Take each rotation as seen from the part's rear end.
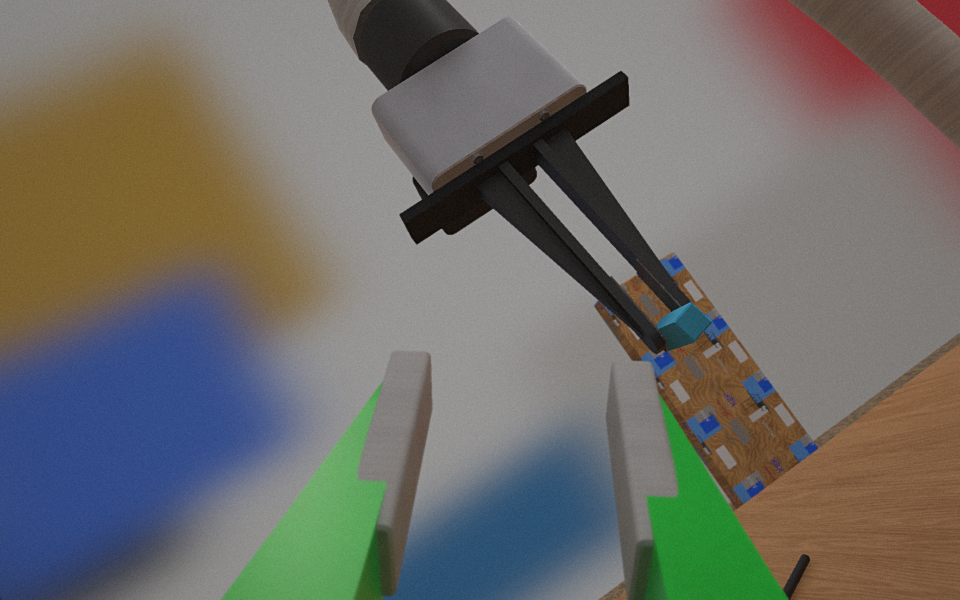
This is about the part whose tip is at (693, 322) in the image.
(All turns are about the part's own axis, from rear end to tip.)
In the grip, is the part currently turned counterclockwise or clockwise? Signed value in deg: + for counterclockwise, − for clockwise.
-12
